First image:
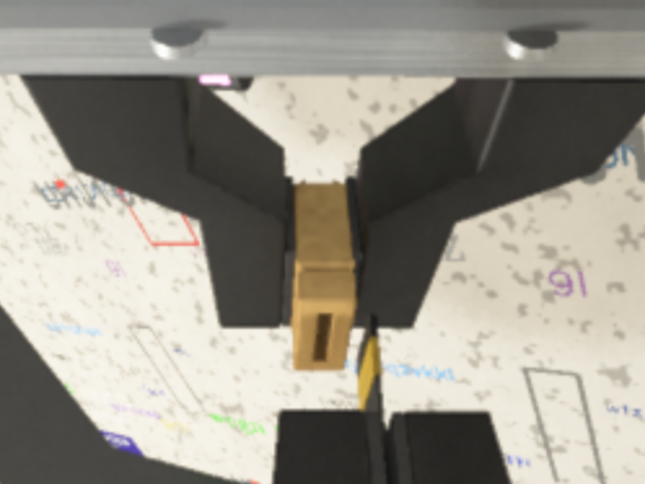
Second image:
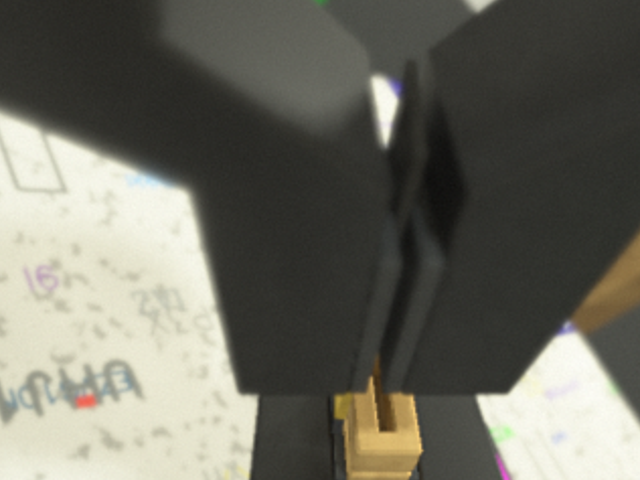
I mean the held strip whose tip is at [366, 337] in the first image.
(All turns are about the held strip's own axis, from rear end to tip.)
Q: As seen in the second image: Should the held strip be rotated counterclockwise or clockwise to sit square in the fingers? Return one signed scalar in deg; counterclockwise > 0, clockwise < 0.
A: 4
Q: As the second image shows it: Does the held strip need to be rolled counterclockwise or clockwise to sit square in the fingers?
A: Counterclockwise
